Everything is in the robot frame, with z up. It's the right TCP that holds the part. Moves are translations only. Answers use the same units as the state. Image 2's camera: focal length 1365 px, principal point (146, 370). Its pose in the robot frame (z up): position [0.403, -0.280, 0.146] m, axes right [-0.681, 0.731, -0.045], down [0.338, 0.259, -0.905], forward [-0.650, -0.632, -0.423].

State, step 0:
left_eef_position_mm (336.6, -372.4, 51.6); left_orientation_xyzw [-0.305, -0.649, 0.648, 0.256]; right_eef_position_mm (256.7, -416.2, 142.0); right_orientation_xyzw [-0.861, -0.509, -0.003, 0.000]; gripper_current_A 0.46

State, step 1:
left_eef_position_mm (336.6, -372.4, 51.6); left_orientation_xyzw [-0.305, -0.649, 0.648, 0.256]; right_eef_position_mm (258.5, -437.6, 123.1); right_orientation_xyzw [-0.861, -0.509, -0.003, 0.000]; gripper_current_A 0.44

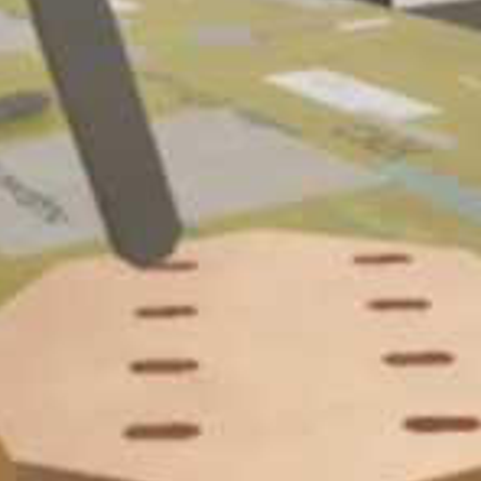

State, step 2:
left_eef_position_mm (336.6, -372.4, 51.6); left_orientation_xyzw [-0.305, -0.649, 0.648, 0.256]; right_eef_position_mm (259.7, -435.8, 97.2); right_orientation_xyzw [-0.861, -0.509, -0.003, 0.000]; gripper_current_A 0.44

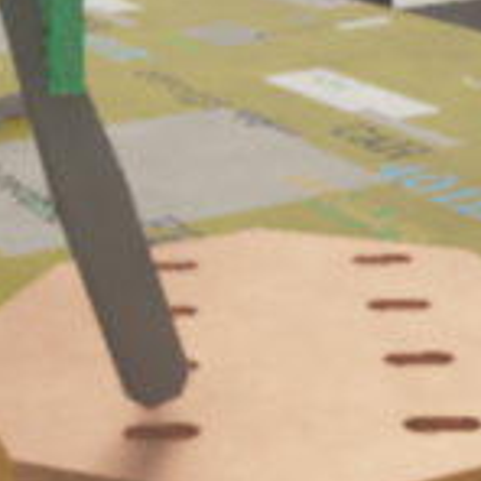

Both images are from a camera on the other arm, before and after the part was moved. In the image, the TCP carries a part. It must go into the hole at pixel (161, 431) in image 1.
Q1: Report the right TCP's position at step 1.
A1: (258.5, -437.6, 123.1)
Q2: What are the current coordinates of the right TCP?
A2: (259.7, -435.8, 97.2)
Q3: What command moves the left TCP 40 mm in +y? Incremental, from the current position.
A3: (0.0, 40.0, 0.0)
